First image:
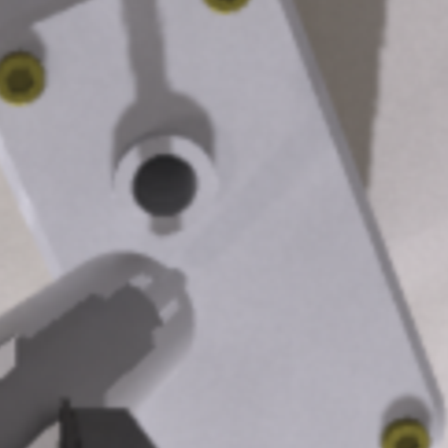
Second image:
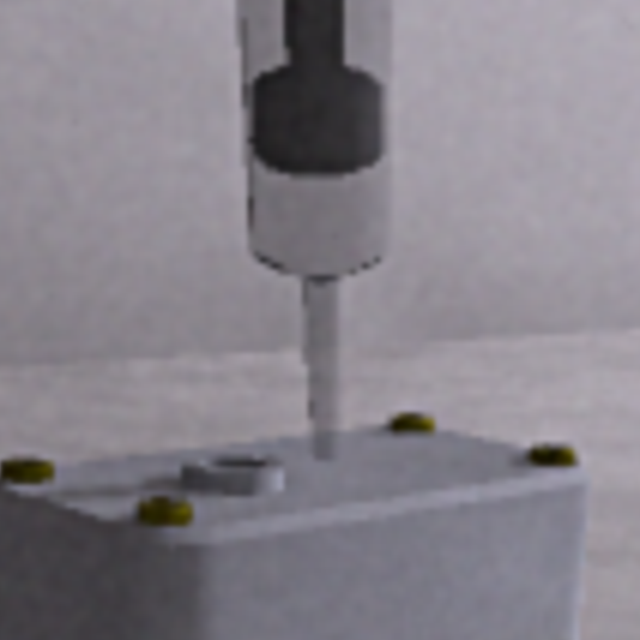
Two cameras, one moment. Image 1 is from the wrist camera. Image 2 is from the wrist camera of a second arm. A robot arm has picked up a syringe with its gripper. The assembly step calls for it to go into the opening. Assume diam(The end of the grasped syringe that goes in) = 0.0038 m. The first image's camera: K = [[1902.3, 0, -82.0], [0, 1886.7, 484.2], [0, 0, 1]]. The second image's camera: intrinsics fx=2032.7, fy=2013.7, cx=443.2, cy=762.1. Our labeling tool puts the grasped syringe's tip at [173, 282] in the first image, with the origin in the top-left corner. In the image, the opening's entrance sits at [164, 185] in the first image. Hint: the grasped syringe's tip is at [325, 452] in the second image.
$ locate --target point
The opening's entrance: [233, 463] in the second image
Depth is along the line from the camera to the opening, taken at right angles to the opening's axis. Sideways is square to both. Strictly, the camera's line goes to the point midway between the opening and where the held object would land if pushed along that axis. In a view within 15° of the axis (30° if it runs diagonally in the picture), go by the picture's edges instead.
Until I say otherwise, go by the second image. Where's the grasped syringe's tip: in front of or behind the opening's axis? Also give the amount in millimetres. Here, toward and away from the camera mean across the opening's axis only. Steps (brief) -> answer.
The second image: leading end at [325, 452], opening at [233, 463]
The first image: leading end at [173, 282], opening at [164, 185]
Let g be the gap along the axis, d the offset away from the second image's camera, and s the offset to the right in the second image
s ≈ 9.3 mm
In the second image it looks 1.4 mm out along the axis: 0.98 g + 0.19 d = 1.4
In the first image it looks -2.4 mm across the axis (right is positive): 0.79 d - 0.62 s = -2.4
Solving: g = 0.6 mm, d = 4.3 mm
So: 4.3 mm behind
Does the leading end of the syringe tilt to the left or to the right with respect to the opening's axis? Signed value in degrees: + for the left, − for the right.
-3
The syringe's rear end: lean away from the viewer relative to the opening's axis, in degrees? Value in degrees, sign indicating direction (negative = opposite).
-20
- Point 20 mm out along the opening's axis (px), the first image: [186, 248]
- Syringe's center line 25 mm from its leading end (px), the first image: [117, 327]
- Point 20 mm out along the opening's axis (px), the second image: [237, 260]
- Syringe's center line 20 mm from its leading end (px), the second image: [321, 272]
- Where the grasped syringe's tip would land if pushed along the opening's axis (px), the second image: [325, 459]
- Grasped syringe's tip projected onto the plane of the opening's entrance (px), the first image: [172, 280]
